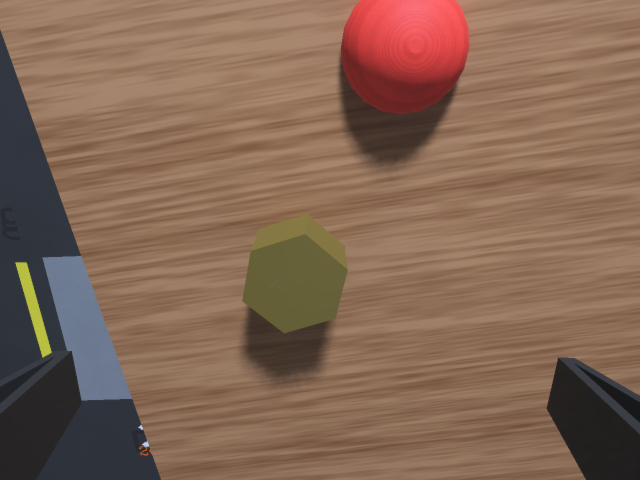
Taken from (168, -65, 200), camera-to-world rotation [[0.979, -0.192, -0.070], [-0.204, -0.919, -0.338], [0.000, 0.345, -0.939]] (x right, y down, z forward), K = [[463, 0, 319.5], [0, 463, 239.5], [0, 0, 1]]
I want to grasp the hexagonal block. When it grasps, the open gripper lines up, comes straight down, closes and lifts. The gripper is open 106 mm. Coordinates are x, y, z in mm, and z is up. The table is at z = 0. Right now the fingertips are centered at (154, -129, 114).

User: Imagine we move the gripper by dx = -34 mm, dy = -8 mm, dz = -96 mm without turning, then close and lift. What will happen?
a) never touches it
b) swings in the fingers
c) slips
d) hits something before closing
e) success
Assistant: e

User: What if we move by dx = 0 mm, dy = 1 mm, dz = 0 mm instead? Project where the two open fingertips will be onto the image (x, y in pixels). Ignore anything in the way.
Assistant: (76, 373) and (553, 380)

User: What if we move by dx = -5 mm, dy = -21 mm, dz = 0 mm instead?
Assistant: (90, 451) and (534, 456)

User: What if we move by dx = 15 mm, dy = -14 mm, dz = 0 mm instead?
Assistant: (160, 417) and (618, 423)

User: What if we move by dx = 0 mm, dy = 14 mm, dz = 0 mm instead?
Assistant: (51, 321) and (549, 328)

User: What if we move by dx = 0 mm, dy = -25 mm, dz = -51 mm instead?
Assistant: (177, 344) and (485, 348)
